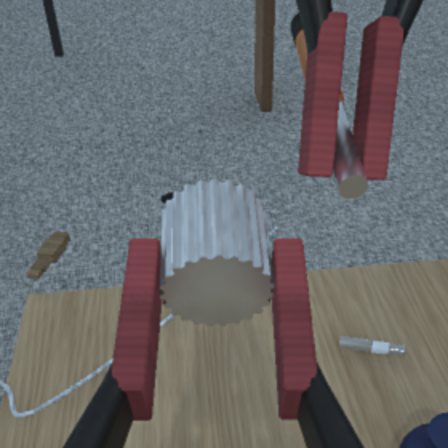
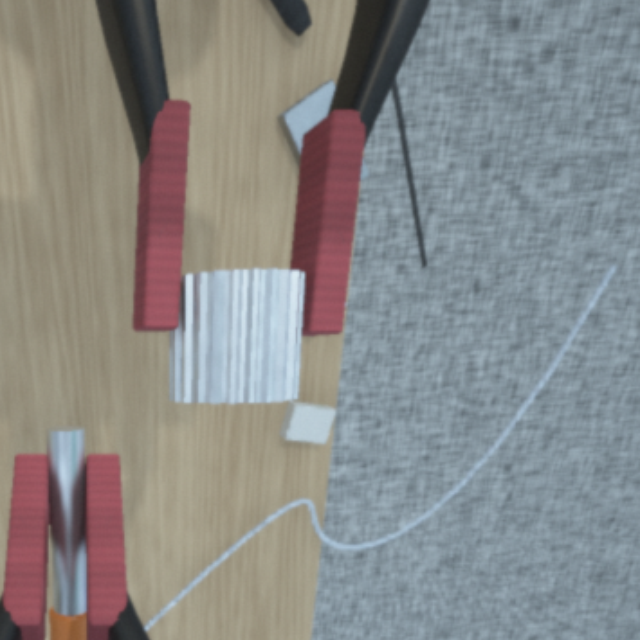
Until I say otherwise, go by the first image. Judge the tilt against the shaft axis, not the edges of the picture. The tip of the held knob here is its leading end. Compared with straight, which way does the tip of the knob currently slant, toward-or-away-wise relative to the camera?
Toward the camera

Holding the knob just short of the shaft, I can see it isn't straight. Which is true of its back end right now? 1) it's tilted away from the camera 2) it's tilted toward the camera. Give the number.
1

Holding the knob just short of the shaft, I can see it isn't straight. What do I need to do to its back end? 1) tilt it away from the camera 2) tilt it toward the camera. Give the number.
2

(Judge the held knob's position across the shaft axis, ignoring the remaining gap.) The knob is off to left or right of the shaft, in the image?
Left
